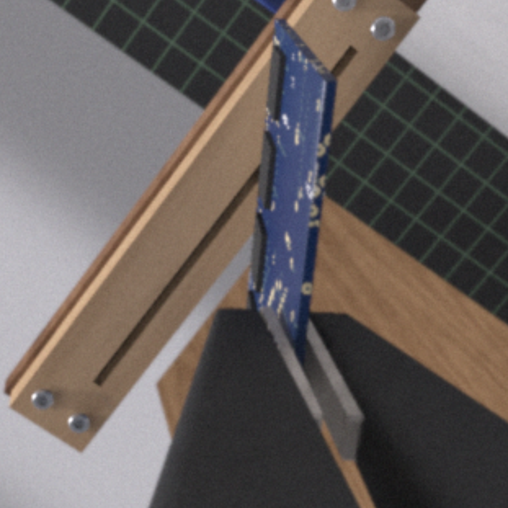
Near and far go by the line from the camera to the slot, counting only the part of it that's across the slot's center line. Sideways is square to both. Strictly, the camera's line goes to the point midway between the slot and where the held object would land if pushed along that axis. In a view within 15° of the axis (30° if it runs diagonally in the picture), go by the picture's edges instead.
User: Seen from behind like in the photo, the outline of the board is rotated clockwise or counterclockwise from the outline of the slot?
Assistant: counterclockwise
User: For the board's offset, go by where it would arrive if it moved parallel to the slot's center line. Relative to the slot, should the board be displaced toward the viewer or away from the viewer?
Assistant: Toward the viewer
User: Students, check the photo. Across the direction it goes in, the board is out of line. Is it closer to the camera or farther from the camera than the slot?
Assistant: Farther
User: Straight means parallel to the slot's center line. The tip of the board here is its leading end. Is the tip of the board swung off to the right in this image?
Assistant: Yes.
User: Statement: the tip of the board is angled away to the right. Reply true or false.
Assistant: true
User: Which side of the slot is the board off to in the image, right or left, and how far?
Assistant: Right, 5 mm
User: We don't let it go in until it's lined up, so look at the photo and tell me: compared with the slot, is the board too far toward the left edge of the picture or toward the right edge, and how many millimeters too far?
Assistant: Toward the right edge, 5 mm
